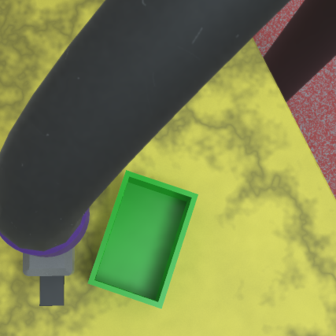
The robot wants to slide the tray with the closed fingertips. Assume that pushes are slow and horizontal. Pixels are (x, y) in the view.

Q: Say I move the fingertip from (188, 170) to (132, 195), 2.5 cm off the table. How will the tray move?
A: It slides, and turns counterclockwise by about 25° (seen from above).

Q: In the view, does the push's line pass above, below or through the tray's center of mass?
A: Above it

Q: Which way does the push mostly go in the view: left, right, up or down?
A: left
